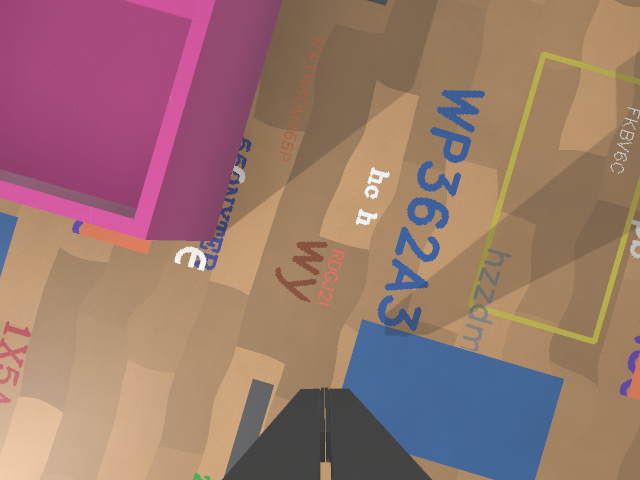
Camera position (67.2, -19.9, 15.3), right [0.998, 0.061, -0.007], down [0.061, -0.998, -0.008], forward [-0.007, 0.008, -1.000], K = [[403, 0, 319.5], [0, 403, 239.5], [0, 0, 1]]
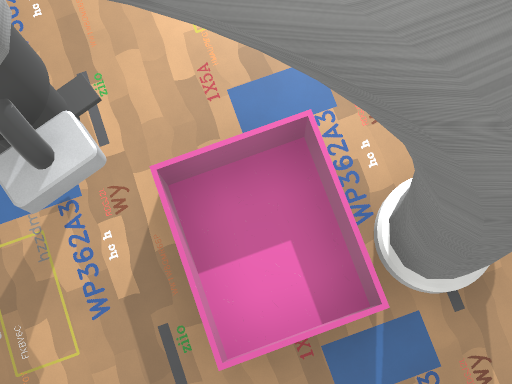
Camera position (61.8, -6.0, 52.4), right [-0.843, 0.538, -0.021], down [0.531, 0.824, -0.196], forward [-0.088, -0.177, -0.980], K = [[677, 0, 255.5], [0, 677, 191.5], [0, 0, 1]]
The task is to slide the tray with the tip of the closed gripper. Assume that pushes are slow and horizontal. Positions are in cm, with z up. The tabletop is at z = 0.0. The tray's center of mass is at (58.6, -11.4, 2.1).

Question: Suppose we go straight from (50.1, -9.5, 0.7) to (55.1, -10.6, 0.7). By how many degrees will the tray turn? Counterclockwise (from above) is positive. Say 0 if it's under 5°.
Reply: 0
